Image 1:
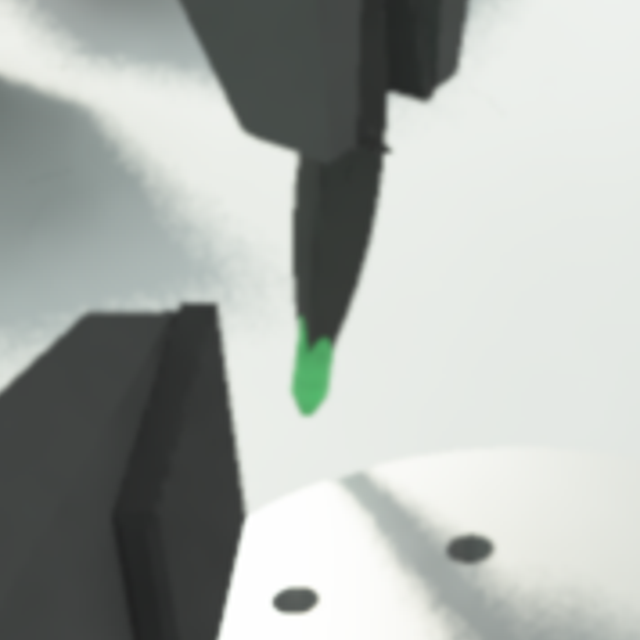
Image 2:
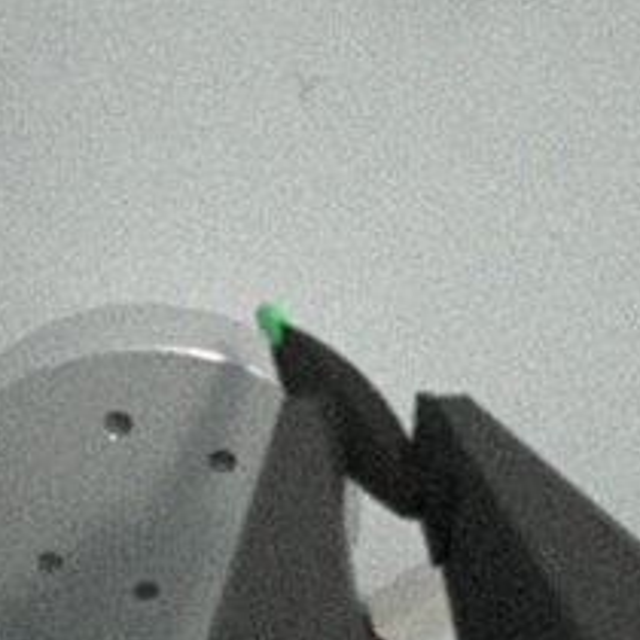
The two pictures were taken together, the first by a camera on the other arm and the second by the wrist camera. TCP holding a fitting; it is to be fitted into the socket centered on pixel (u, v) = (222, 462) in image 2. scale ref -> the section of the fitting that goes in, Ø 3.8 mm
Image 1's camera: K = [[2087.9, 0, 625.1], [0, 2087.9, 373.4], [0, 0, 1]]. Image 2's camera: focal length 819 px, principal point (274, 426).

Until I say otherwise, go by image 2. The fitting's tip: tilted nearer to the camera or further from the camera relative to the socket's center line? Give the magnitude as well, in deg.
nearer, 4°

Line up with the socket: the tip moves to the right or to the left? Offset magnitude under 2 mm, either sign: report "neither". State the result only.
left

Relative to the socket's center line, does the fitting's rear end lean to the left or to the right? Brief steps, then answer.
Tip at (262, 308)
30 mm back along its center line: (363, 438)
If it were straight, that would be at (290, 438)
The difference has a component of 74.1 px to the right
At about 10.06 px/mm, that's 74.1 / 10.06 = 7.4 mm
Its rear end leans asin(7.4 / 30) = 14° that way, so its tip points to the left
=> right

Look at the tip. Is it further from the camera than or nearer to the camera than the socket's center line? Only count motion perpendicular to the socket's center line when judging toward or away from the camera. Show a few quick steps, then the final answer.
Image 2: tip at (262, 308), socket at (222, 462)
Image 1: tip at (306, 413), socket at (470, 548)
Let g be the gap along the axis, d the offset away from image 2's camera, and s the offset to the right in image 2
s ≈ 8.3 mm
In image 2 it looks -19.2 mm out along the axis: 0.58 g + 0.81 d - 0.05 s = -19.2
In image 1 it looks 13.6 mm out along the axis: 0.79 g - 0.35 d + 0.5 s = 13.6
Solving: g = 1.3 mm, d = -24.1 mm
=> nearer
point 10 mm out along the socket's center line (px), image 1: (465, 455)
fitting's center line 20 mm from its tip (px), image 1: (333, 216)
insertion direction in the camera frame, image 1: [0.00, 0.84, 0.54]
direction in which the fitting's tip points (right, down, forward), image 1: [-0.18, 0.91, 0.37]
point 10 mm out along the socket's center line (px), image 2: (226, 505)
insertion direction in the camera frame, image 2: [-0.10, -0.54, 0.83]
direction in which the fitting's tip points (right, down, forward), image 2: [-0.35, -0.55, 0.76]
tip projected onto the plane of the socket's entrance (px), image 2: (261, 304)
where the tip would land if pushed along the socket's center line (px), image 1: (307, 425)
